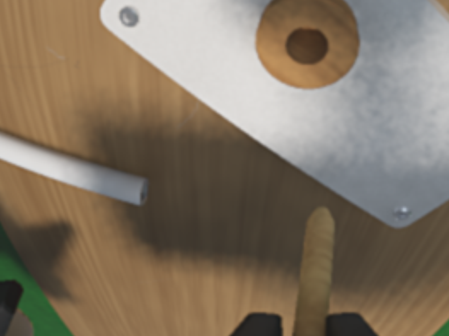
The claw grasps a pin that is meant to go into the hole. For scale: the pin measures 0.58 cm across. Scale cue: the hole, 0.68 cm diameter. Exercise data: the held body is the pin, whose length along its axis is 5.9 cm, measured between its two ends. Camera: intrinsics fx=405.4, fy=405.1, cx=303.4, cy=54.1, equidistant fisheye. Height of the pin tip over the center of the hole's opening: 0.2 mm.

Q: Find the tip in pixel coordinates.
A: (321, 211)

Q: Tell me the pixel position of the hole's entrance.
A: (307, 46)

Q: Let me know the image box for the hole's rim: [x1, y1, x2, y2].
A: [285, 26, 328, 65]

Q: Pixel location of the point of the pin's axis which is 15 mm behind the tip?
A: (316, 269)

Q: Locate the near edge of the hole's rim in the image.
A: (307, 26)

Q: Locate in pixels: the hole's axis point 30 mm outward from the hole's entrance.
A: (294, 189)

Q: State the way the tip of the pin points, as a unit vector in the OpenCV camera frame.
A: [0.10, -0.45, 0.89]

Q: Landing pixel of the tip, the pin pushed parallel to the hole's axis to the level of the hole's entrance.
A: (321, 210)

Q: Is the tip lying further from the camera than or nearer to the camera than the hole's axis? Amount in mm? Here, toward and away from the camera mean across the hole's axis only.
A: 39.2 mm further

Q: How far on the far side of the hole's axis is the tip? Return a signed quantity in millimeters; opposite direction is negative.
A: 39.2

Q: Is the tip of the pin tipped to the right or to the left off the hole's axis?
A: Right

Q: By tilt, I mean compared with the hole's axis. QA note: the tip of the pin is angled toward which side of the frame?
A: Right

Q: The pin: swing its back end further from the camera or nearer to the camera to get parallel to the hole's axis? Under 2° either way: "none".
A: none
